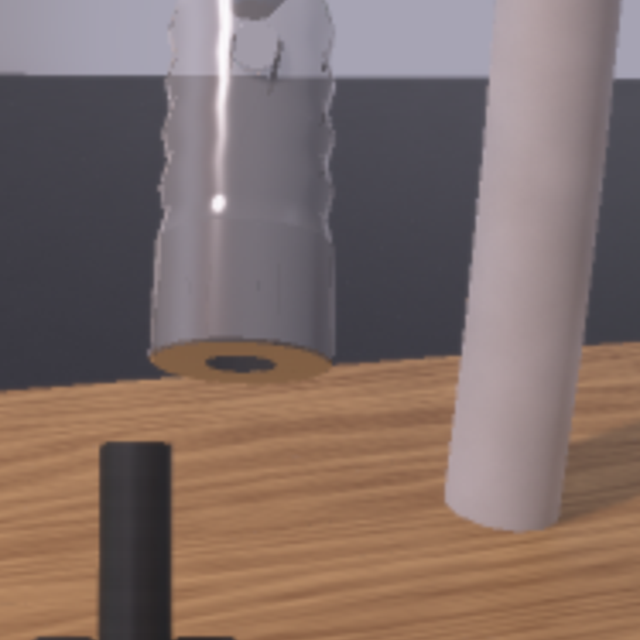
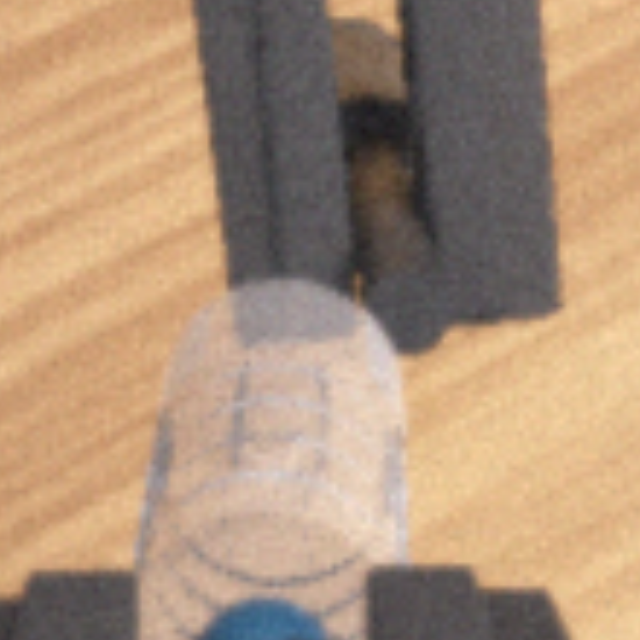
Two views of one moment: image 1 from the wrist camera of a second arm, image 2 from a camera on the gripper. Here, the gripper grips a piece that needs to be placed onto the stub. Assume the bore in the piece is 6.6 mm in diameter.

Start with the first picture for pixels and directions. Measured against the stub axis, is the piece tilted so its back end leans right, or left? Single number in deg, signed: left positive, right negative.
-3
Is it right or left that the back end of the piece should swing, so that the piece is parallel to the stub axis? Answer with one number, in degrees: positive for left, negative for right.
3
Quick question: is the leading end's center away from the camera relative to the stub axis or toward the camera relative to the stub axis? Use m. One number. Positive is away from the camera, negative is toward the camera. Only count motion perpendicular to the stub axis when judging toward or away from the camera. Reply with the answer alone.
0.0031
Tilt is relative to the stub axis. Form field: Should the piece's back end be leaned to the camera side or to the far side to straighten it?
The back end should be leaned 6° to the camera side.
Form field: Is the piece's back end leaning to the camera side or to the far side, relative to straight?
The back end leans 6° to the far side.
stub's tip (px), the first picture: (136, 443)
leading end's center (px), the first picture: (240, 364)
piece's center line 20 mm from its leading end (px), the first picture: (247, 158)
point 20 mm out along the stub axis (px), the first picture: (137, 220)
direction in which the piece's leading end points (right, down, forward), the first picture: [-0.05, 0.92, -0.40]
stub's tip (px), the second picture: (407, 314)
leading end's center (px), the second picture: (282, 392)
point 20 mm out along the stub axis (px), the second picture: (426, 390)
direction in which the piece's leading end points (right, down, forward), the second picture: [0.02, -0.13, 0.99]
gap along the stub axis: 0.0073 m
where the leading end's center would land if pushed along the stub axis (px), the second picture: (281, 365)
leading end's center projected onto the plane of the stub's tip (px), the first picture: (241, 446)
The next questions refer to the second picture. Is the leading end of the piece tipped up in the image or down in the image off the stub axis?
up
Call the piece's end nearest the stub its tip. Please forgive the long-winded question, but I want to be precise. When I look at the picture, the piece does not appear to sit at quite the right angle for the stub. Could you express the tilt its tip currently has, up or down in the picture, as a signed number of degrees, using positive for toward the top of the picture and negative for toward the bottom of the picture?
+7°
